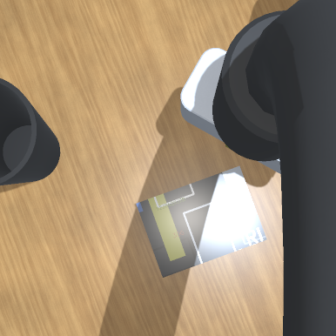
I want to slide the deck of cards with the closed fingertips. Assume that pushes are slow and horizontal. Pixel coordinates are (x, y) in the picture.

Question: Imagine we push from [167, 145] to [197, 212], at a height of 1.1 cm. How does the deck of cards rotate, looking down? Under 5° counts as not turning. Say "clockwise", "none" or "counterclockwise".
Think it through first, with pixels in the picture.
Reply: In the picture, it goes mostly down.
The center of mass is at [200, 221].
The push's line passes through the center of mass.
Pushing down, through the center of mass, slides it with almost no turn.
Answer: none
